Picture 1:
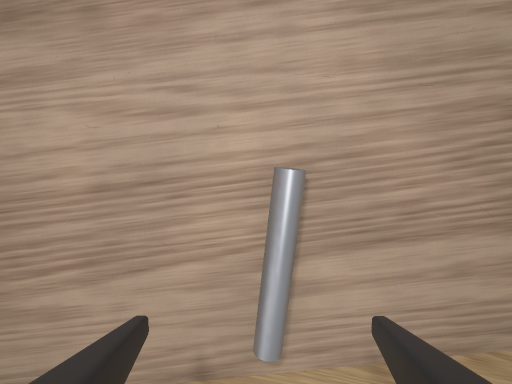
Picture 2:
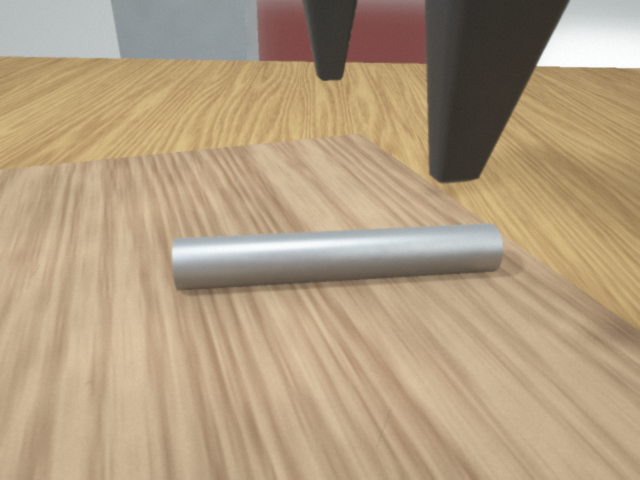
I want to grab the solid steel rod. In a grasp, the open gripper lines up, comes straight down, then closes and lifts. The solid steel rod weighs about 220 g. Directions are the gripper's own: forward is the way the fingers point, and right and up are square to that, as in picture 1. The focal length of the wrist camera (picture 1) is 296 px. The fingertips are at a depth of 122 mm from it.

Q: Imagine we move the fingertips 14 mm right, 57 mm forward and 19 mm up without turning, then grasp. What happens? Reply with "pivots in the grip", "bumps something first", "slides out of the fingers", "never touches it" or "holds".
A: holds

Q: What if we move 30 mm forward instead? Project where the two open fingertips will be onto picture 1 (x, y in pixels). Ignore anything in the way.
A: (169, 290) and (349, 290)

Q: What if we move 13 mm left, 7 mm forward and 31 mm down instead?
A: (130, 378) and (334, 379)
